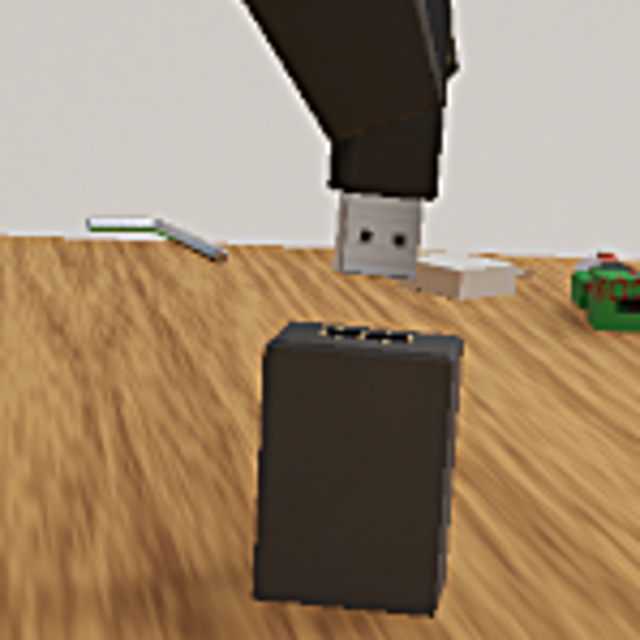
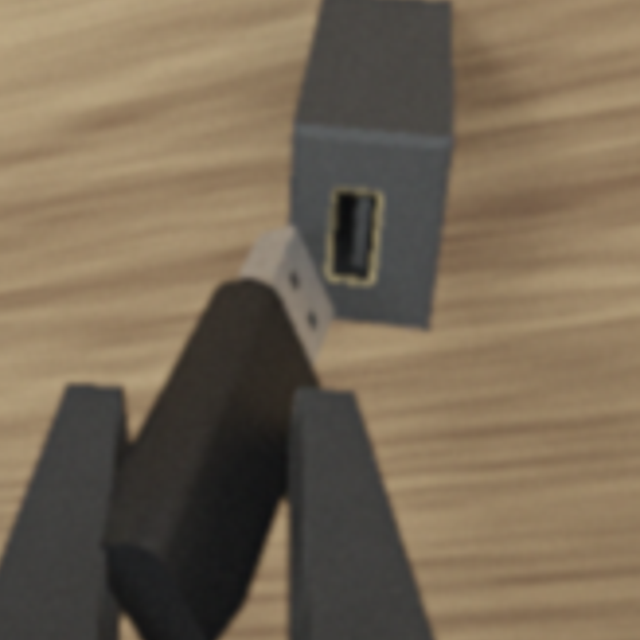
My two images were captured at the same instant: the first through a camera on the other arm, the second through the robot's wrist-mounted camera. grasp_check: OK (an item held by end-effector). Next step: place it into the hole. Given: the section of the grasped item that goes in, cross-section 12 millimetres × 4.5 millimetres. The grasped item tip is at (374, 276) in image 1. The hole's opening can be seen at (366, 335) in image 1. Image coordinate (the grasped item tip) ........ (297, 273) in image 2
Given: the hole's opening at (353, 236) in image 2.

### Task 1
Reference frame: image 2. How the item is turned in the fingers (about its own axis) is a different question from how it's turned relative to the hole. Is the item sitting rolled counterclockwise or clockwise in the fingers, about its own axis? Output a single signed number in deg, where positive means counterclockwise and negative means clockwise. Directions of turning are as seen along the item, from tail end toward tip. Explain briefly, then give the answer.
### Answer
Across its tip, its midline runs from (279, 276) to (316, 269)
Square in the fingers, that would run from (278, 268) to (317, 277)
So it's rolled about 26° counterclockwise
Answer: 26
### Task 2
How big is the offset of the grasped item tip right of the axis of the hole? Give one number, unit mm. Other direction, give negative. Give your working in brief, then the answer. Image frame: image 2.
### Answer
Tip at (297, 273), hole at (353, 236)
Gap along the axis ≈ 8.0 mm
Pushed straight in, it lands at (305, 231)
Its miss has a component of 48.5 px left
Scale that way ≈ 8.6 px/mm
Offset = 48.5 / 8.6 = 5.6 mm
Answer: -5.6
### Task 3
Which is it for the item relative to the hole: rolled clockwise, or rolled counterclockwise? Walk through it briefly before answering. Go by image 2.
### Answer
Across its tip, its midline runs from (279, 276) to (316, 269)
Matched to the hole, that would run from (278, 269) to (317, 277)
So it's rolled about 25° counterclockwise
Answer: Counterclockwise
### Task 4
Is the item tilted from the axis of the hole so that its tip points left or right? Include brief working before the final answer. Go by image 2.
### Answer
Tip at (297, 273)
30 mm back along its center line: (212, 468)
If it were straight, that would be at (260, 480)
The difference has a component of 50.3 px left
At about 11.32 px/mm, that's 50.3 / 11.32 = 4.4 mm
Its tail end leans asin(4.4 / 30) = 8° that way, so its tip points right
Answer: Right
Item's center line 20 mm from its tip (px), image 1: (386, 141)
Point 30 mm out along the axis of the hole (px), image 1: (379, 129)
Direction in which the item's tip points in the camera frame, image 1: [-0.09, 0.98, 0.15]
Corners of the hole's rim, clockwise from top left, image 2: (335, 189), (378, 194), (370, 281), (329, 276)
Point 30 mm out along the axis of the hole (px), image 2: (332, 422)
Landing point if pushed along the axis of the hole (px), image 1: (371, 329)
